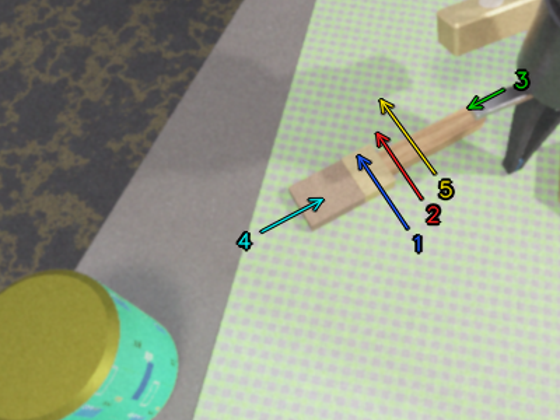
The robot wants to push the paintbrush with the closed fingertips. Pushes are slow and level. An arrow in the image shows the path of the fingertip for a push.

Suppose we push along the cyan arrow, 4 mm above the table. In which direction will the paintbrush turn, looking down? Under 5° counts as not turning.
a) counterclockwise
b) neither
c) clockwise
b
